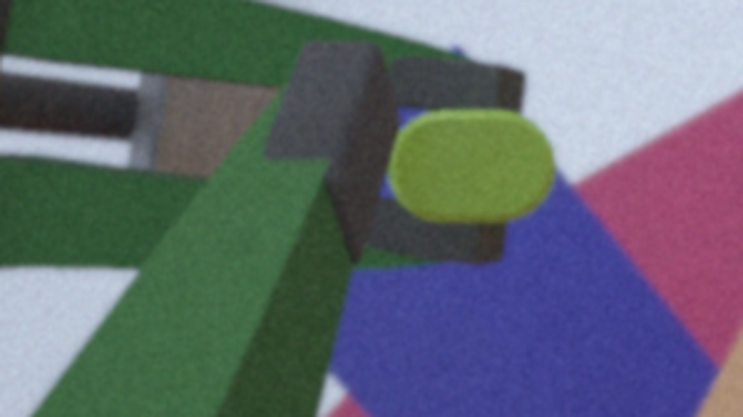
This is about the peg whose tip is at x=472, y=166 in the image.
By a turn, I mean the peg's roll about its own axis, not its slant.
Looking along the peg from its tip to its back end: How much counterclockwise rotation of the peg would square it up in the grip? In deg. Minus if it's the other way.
-6.7
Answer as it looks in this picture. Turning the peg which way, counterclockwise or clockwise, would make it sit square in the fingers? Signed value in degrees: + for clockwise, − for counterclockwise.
6.7
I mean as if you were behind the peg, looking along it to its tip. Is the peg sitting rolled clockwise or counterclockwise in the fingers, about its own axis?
clockwise
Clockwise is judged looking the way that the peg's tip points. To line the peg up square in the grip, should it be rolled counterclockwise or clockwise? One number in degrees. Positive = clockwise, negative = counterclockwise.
-6.7
